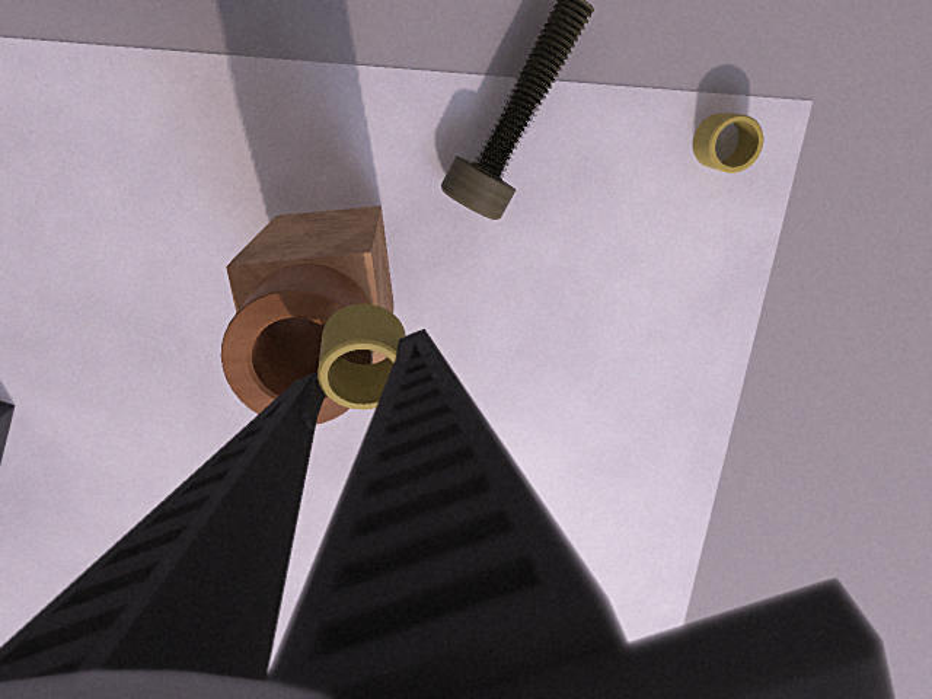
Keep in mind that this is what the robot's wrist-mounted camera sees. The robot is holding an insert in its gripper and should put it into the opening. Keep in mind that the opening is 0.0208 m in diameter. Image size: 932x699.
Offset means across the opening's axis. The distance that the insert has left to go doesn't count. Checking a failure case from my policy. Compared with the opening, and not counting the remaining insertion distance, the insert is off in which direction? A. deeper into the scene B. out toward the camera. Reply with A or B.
B

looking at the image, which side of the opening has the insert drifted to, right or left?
right

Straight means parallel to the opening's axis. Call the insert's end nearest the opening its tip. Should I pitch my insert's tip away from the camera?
Yes.

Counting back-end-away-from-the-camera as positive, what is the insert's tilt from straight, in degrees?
13 degrees

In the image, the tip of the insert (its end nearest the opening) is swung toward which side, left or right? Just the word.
left

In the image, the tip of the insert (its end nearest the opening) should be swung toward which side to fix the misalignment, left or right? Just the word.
right
